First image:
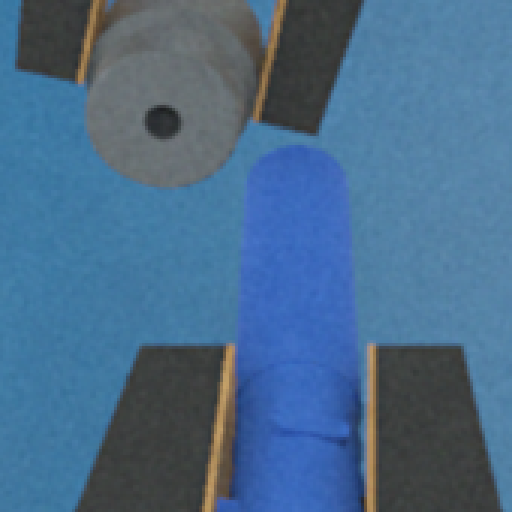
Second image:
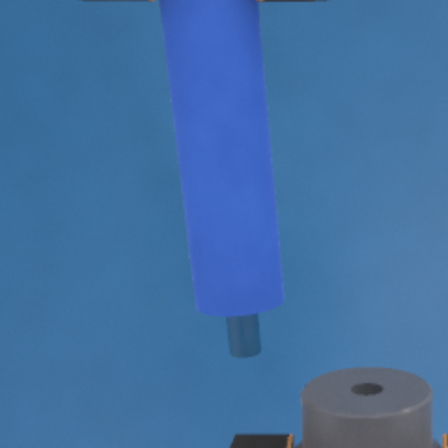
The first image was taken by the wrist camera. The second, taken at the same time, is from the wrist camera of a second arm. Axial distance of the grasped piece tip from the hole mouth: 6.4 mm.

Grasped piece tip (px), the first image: (297, 159)
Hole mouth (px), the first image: (162, 122)
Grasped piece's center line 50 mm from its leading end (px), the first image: (297, 429)
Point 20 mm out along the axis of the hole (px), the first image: (139, 206)
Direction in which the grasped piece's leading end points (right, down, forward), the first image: [-0.06, -0.46, 0.89]
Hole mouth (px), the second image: (367, 389)
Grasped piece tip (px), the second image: (245, 352)
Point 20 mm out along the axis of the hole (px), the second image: (365, 251)
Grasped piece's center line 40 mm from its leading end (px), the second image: (214, 51)
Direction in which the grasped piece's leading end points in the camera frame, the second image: [0.04, 0.95, 0.31]
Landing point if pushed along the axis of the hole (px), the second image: (248, 395)
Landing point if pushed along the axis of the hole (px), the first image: (299, 134)

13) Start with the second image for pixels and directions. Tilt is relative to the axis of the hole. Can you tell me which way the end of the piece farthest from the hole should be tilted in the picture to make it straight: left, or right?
Right

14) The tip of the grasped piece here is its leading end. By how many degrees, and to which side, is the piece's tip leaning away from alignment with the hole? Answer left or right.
3 degrees, right

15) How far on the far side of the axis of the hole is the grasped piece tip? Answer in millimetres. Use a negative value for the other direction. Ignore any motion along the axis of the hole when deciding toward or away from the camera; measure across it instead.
-0.5

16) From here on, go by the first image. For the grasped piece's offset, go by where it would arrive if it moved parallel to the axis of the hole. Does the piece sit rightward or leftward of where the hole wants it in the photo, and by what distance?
Rightward, 16.5 mm

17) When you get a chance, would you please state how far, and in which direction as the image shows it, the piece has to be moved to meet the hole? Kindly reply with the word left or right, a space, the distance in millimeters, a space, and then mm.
left 16.5 mm
